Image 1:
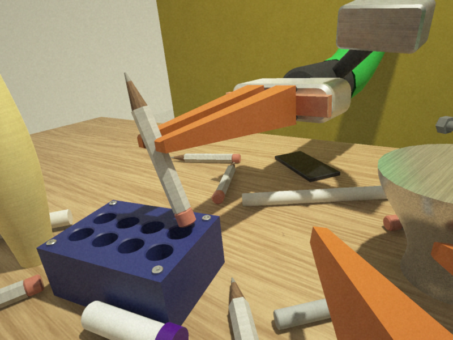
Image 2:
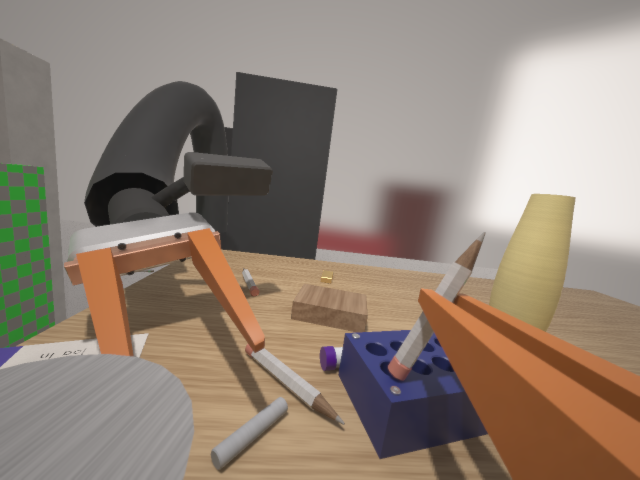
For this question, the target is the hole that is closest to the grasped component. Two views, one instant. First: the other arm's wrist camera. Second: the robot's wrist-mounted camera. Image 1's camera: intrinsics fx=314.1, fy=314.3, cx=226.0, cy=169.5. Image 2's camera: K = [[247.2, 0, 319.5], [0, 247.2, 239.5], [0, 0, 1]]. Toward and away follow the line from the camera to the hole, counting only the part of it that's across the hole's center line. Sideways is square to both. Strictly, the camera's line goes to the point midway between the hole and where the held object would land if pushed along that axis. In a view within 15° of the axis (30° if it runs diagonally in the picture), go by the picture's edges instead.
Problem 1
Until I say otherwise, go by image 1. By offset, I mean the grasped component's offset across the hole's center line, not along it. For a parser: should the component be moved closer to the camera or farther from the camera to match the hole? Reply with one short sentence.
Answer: It should be moved closer to the camera.

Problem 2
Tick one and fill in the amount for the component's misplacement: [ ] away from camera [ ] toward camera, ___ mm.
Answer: Away from camera, 3.3 mm

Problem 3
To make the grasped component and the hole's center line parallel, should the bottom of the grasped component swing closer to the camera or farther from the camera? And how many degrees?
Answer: 16 deg farther

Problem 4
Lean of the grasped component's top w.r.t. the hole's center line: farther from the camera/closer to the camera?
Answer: Farther

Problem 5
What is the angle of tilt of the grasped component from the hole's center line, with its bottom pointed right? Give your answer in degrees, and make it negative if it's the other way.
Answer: 13

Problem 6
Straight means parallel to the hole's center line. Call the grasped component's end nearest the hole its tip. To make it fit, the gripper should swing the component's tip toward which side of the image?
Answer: Left
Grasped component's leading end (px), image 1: (188, 224)
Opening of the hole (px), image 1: (179, 231)
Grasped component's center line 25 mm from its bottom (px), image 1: (170, 182)
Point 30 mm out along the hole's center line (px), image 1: (170, 181)
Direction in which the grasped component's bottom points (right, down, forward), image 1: [0.36, 0.92, 0.14]
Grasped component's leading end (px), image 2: (395, 374)
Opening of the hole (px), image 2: (392, 368)
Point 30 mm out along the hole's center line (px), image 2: (402, 319)
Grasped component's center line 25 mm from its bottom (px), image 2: (419, 335)
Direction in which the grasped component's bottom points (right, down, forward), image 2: [-0.46, 0.88, 0.14]
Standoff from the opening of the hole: 1.6 mm
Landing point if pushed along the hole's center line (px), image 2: (394, 376)
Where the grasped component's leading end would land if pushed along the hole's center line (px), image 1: (188, 226)
